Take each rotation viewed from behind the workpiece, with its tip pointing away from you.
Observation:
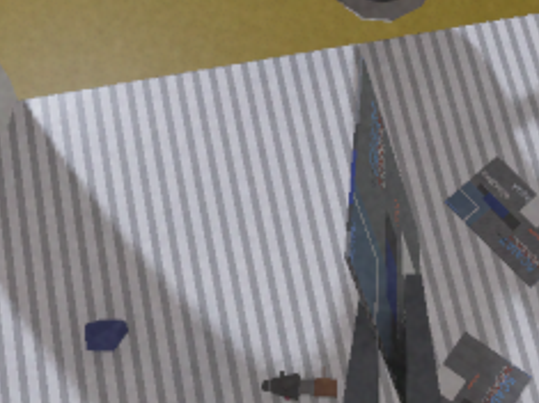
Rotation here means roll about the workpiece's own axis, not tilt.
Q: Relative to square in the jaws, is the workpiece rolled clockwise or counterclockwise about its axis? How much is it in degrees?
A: 16 degrees counterclockwise
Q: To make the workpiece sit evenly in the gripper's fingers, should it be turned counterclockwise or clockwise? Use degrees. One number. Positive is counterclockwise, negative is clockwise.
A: -16
